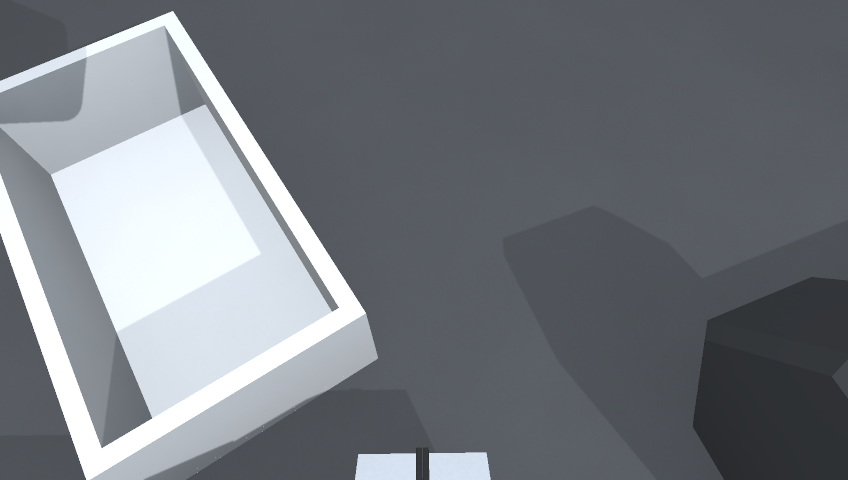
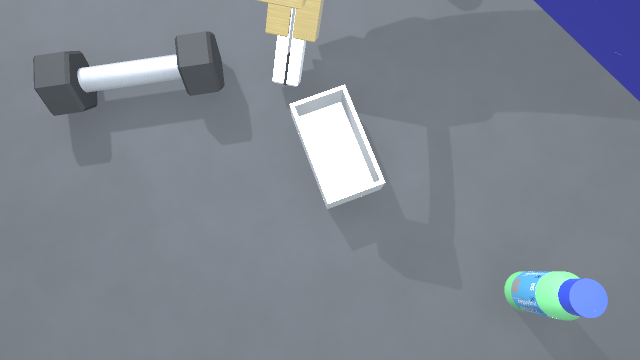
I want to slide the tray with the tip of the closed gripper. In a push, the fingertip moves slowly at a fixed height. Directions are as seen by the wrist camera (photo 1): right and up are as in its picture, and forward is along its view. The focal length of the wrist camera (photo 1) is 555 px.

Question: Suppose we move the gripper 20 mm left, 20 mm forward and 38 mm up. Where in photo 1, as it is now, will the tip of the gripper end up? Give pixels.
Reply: [341, 289]

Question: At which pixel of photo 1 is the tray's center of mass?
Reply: [176, 238]

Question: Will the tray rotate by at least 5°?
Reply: Yes.
